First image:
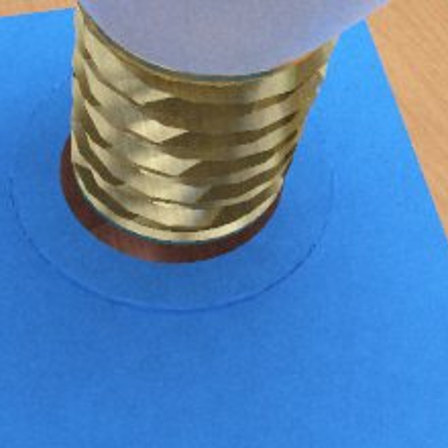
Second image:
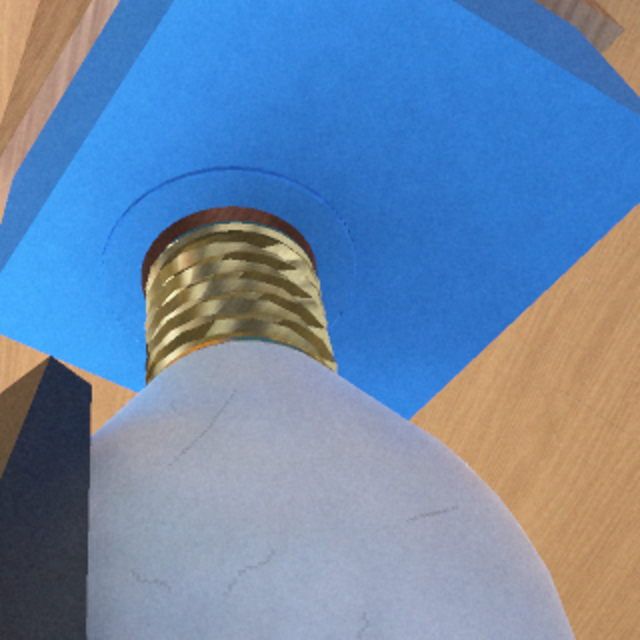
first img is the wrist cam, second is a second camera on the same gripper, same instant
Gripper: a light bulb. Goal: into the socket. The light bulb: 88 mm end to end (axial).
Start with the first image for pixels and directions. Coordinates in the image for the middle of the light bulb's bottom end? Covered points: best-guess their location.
(177, 160)

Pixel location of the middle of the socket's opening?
(170, 169)

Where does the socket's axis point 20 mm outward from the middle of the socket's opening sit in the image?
(196, 35)

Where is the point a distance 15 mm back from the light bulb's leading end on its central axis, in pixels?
(196, 60)

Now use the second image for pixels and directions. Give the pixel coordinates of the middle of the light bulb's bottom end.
(232, 285)

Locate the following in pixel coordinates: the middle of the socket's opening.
(228, 278)

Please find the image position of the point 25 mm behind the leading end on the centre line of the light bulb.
(242, 411)

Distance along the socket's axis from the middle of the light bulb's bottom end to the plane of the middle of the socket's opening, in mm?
3 mm

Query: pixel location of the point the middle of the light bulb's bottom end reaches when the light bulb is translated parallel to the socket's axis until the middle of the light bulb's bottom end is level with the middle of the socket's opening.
(231, 273)

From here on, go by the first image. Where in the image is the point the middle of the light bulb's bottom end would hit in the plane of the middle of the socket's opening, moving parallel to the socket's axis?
(174, 176)

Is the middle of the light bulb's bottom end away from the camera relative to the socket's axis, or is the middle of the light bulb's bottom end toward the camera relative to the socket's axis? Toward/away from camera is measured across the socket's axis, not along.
toward

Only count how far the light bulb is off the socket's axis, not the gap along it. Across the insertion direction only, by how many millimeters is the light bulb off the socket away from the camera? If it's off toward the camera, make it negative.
-1 mm

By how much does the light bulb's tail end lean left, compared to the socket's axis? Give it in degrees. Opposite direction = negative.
0

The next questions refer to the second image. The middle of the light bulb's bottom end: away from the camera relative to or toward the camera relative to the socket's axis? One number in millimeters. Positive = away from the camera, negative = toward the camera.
-1

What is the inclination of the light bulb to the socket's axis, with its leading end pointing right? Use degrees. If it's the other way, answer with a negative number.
0

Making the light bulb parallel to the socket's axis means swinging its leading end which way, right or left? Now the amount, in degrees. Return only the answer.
0 degrees
